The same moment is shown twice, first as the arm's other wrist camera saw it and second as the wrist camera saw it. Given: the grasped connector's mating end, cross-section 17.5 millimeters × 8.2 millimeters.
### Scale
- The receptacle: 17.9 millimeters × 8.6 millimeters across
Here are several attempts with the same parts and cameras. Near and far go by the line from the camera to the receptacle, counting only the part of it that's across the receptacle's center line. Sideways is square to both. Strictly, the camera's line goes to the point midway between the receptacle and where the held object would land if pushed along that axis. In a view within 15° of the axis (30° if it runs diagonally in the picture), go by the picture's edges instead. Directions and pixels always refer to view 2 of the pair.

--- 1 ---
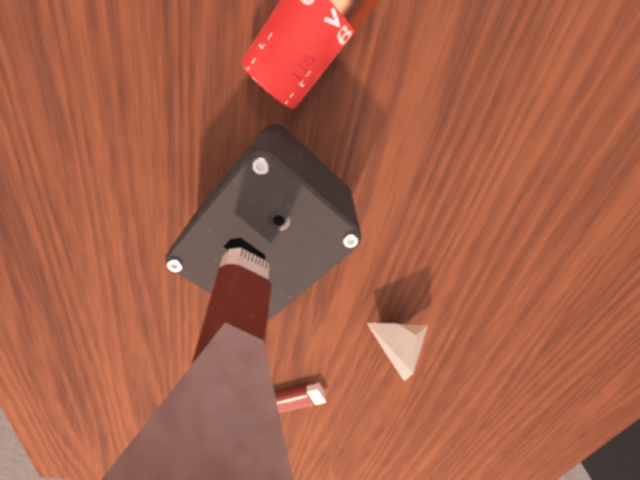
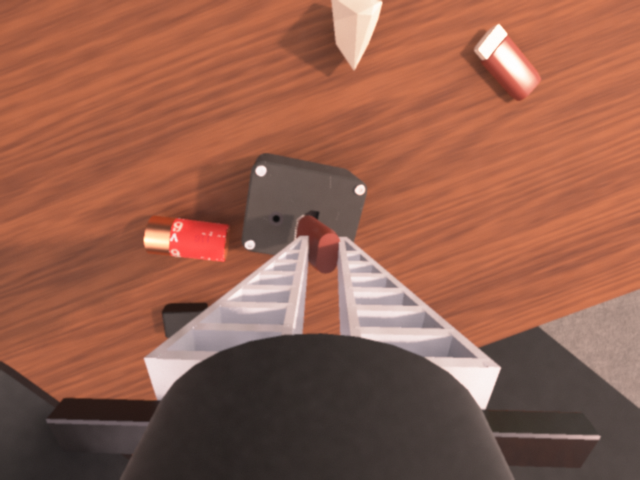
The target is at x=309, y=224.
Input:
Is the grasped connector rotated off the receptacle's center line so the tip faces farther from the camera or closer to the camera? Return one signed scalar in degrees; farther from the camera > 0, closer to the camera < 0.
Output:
4
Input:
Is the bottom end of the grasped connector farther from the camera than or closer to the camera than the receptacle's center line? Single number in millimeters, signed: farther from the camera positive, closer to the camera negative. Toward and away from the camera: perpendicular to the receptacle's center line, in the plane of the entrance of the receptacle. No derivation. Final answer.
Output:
-1.8
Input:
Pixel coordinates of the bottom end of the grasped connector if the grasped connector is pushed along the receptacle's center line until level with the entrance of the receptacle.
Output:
x=300, y=223

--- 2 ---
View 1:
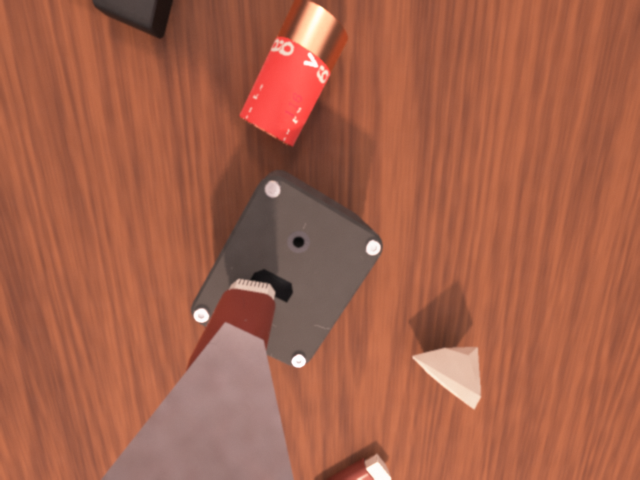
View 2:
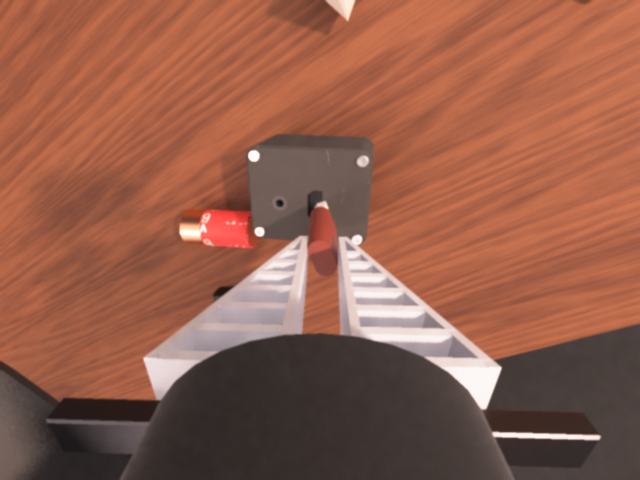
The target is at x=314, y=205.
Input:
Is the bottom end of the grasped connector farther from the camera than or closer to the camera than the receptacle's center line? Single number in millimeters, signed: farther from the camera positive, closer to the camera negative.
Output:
3.4
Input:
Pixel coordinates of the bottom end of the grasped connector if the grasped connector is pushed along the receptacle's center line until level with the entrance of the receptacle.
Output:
x=324, y=216

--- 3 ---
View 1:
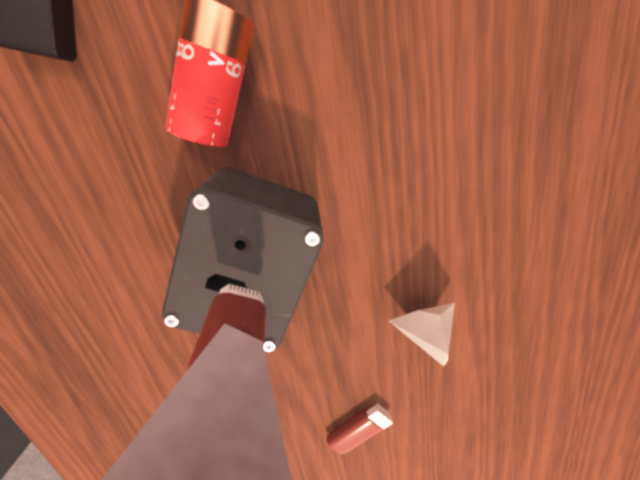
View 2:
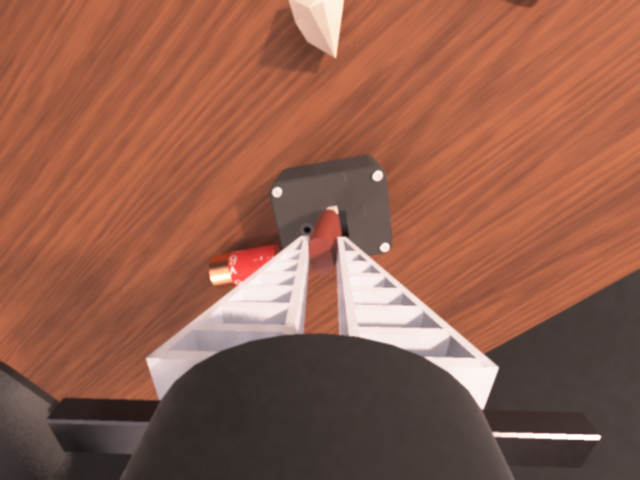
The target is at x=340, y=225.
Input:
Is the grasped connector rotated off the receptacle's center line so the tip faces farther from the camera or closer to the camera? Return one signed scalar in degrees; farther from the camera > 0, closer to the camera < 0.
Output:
2
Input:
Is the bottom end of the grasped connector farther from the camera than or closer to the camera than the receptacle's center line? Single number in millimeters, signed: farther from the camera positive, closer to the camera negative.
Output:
-6.6
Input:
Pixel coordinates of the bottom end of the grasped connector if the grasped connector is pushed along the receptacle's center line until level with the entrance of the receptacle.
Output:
x=332, y=215
